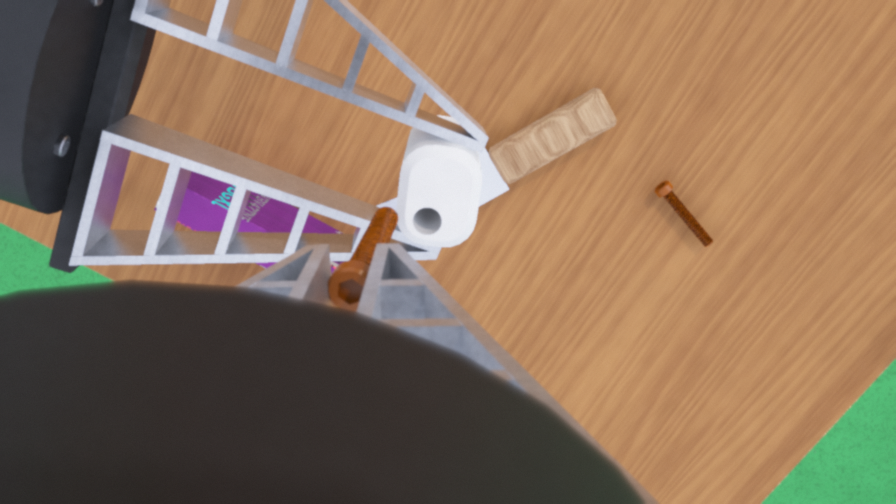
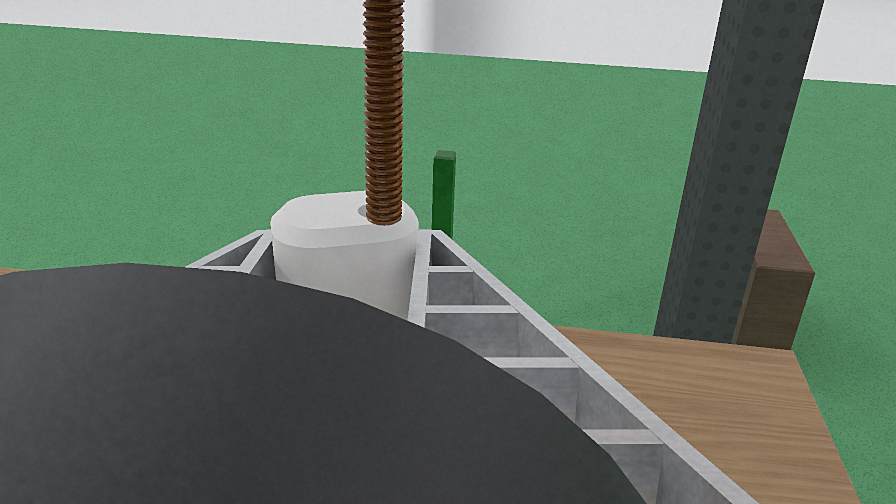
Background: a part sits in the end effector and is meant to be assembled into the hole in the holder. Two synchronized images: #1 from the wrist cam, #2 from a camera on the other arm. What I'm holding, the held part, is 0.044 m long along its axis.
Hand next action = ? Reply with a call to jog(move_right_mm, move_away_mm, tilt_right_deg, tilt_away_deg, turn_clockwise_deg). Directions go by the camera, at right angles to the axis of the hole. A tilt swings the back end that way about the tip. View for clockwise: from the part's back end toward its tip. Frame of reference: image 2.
jog(-1.0, 9.8, -1, 4, 0)
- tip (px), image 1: (386, 217)
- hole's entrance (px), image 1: (427, 221)
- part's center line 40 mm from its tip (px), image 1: (354, 284)
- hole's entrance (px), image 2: (378, 210)
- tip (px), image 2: (384, 217)
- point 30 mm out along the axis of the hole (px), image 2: (373, 34)
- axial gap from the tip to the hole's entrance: 0.29 cm
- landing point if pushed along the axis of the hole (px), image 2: (384, 233)
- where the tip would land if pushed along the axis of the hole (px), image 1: (387, 213)
